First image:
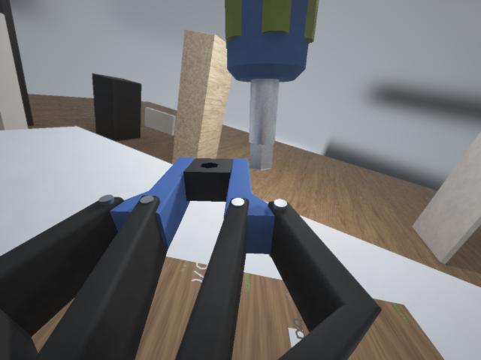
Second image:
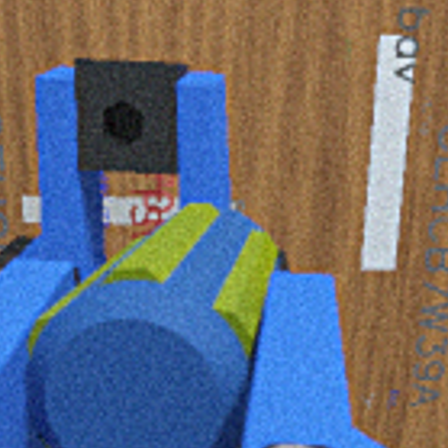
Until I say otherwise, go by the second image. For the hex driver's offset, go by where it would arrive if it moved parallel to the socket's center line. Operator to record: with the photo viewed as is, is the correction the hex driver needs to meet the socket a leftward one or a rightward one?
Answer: Leftward

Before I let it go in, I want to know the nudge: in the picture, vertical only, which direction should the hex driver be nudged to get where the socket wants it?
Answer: Up

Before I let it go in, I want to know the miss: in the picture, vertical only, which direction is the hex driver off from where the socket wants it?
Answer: Down
